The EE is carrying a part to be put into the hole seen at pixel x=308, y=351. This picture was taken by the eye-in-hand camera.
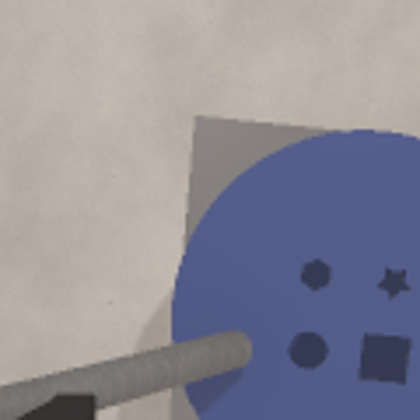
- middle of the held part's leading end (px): [236, 348]
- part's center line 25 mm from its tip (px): [156, 370]
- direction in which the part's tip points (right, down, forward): [0.57, -0.12, 0.82]
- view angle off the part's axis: 39°
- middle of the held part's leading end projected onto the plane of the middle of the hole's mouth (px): [237, 345]
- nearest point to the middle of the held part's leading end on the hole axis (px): [308, 355]
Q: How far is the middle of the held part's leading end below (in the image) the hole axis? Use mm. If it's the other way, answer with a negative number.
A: -1
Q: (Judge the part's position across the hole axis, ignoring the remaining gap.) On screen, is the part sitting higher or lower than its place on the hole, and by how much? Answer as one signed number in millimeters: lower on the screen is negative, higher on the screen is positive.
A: +1 mm
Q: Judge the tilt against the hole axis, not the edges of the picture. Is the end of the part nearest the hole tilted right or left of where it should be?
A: right
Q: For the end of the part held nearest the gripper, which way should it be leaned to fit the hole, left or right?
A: right
